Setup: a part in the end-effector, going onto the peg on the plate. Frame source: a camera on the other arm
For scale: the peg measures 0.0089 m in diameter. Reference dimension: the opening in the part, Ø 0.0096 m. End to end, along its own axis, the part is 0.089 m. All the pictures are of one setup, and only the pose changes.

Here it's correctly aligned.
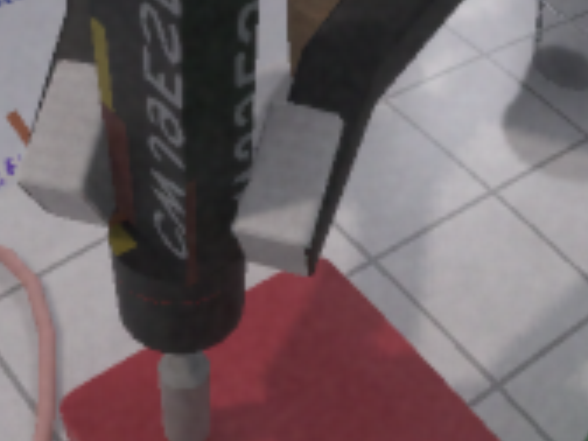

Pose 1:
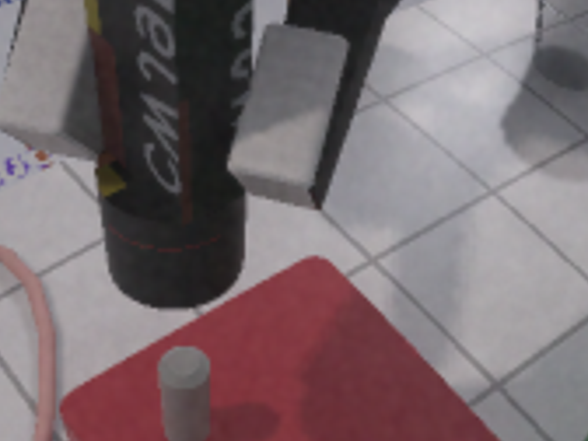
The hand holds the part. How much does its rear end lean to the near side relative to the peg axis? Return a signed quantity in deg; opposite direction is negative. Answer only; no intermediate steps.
-1

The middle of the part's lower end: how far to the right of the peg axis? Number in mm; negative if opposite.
-0.5
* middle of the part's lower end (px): [175, 257]
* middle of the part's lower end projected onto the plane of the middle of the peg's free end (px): [181, 368]
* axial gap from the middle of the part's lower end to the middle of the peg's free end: 29.3 mm

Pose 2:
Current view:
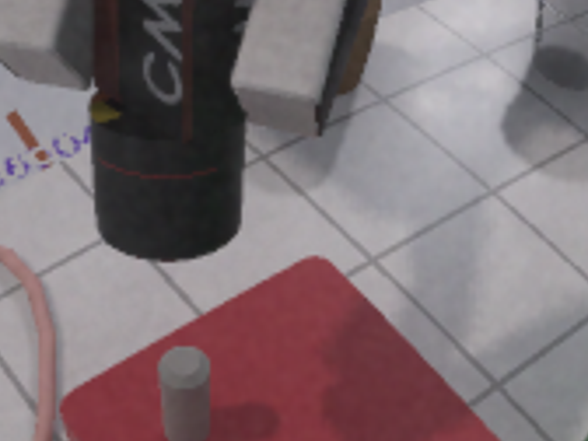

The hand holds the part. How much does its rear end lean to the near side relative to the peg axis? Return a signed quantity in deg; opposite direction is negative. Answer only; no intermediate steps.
-14

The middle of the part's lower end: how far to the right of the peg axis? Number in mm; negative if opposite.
-1.2
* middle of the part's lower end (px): [168, 220]
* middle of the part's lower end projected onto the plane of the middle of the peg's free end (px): [177, 371]
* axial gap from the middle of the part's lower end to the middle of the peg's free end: 38.1 mm
